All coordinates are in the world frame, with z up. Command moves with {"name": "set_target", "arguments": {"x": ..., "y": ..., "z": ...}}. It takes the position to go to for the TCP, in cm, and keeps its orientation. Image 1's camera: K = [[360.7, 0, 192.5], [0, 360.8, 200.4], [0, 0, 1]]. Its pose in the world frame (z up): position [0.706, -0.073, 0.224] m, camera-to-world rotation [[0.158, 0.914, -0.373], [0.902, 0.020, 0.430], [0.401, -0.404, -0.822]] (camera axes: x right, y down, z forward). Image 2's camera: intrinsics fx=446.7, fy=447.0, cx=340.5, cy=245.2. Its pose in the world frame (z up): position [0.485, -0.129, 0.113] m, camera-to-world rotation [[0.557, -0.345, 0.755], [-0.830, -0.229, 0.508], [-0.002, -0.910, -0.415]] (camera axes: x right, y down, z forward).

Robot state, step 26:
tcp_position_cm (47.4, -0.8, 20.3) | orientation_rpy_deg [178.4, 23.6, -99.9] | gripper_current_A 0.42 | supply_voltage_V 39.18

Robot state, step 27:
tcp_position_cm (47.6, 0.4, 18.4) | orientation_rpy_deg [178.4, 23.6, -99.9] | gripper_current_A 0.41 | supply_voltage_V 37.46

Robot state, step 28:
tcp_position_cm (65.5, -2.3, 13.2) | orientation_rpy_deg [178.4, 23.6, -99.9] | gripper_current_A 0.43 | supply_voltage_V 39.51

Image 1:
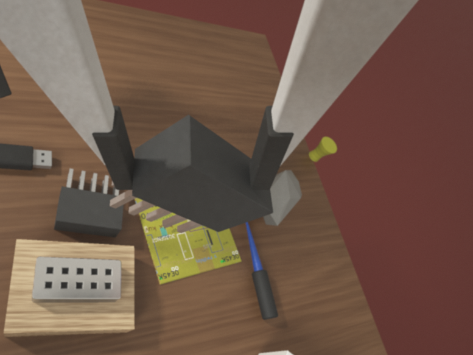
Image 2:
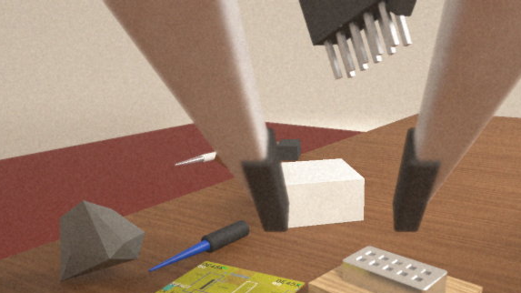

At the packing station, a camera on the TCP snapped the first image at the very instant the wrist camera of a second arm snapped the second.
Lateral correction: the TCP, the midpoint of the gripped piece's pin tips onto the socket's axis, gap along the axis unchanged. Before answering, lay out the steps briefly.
Now at (65.5, -2.3, 13.2)
Move by (0.4, -1.3, 0.0)
x: 65.5 + 0.4 = 65.9
y: -2.3 - 1.3 = -3.6
z: 13.2 + 0.0 = 13.2
Answer: {"name": "set_target", "arguments": {"x": 65.9, "y": -3.6, "z": 13.2}}
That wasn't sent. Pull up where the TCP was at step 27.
(47.6, 0.4, 18.4)
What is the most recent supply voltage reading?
39.51 V
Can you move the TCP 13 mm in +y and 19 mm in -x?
{"name": "set_target", "arguments": {"x": 63.6, "y": -1.0, "z": 13.2}}
